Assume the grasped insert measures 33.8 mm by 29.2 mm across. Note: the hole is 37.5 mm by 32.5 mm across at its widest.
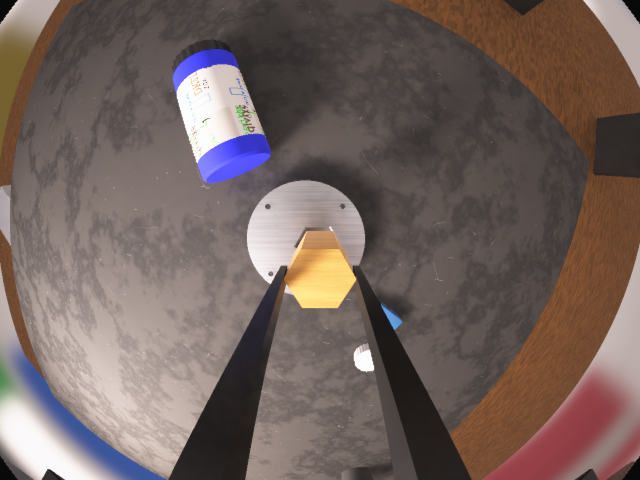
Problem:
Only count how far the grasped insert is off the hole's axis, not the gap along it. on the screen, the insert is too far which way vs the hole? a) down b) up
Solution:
b

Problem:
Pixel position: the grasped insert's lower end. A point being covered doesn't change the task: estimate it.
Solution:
(320, 253)

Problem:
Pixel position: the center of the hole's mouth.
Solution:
(317, 247)

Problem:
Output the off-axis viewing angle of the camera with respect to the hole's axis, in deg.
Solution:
13

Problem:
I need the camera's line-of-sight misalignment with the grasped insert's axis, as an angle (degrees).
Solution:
15

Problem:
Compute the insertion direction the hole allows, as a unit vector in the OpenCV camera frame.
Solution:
[0.00, -0.20, 0.98]

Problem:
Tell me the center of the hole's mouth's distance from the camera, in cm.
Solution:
19.6 cm

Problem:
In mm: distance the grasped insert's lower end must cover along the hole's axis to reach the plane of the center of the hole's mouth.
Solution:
Hard to tell from nearly end-on: about 29 to 50 mm. A side view would help.

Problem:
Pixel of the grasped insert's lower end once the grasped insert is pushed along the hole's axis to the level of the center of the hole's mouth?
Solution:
(320, 240)
